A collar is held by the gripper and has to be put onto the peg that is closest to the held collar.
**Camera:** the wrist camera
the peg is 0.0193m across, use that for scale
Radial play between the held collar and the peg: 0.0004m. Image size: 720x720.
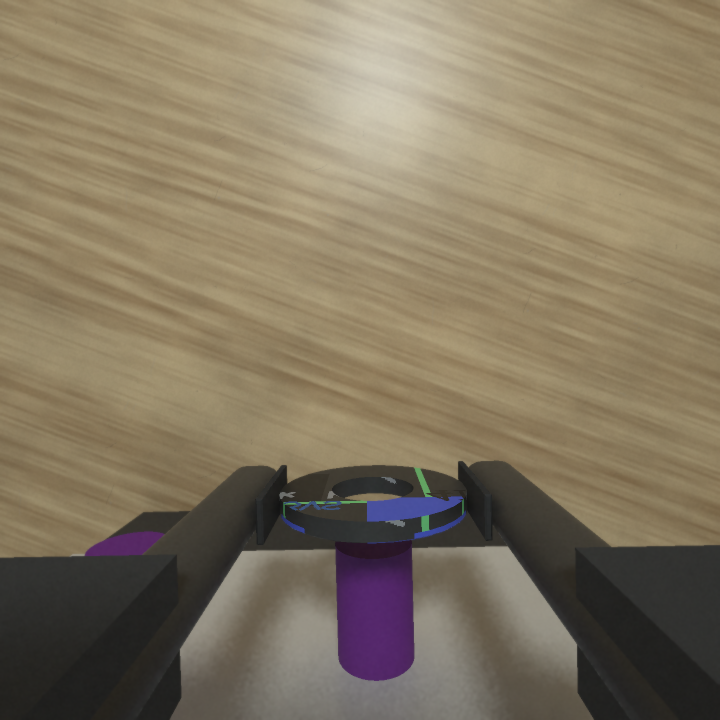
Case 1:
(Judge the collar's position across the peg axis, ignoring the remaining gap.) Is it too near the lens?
Yes
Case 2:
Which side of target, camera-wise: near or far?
Near.
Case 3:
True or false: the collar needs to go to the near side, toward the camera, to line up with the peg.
False
